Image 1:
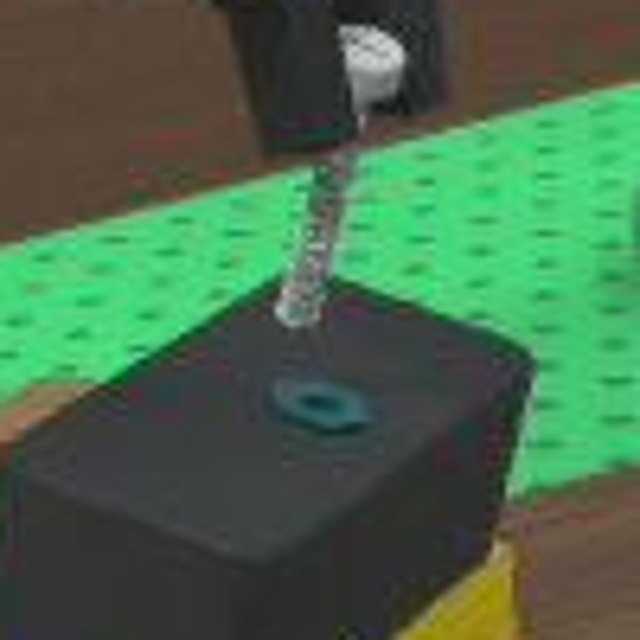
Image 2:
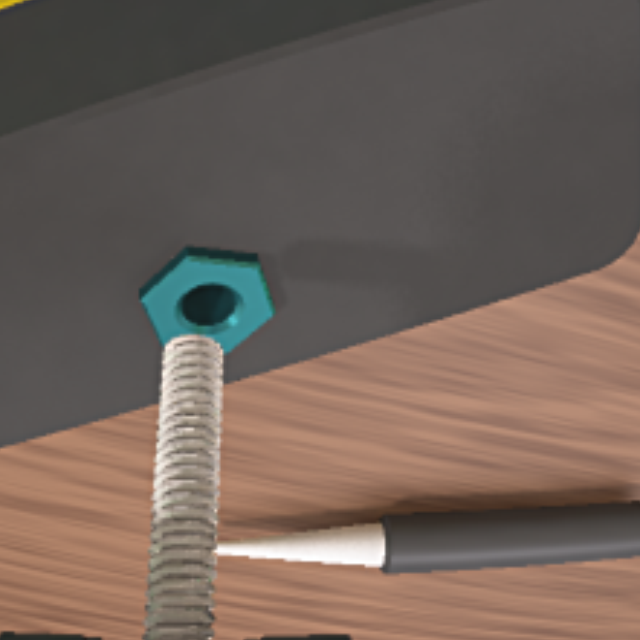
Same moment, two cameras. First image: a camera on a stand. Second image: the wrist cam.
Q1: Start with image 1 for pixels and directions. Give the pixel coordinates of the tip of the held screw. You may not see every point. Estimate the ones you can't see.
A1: (296, 317)
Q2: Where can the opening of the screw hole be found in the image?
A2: (320, 400)
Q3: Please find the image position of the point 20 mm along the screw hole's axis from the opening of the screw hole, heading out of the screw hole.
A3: (350, 268)
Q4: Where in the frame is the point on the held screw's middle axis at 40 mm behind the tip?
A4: (357, 75)
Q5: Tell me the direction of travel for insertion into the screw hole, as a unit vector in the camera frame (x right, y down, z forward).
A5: [-0.20, 0.94, 0.27]
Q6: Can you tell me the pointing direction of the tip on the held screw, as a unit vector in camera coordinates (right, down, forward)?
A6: [-0.19, 0.87, 0.46]
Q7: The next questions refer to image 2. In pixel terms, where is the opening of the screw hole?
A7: (209, 309)
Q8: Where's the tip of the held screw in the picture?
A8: (193, 351)
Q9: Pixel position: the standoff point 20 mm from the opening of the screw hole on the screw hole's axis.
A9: (235, 451)
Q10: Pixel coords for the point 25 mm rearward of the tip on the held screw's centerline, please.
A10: (180, 591)
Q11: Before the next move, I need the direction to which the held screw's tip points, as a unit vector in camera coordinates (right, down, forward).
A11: [0.02, -0.76, 0.65]
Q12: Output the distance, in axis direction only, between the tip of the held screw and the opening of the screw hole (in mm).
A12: 11.1 mm
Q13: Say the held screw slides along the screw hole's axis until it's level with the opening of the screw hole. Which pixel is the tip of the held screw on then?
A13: (182, 277)
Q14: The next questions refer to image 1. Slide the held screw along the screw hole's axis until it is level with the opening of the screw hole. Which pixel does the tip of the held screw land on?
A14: (280, 389)
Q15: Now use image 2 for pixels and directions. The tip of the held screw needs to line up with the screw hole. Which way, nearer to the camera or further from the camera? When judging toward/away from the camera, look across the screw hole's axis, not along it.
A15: further
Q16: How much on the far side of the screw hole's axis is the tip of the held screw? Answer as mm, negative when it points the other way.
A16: -5.3
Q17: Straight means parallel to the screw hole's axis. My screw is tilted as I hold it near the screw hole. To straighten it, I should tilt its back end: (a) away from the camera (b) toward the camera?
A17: b
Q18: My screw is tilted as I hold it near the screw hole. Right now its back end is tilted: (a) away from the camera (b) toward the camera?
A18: a
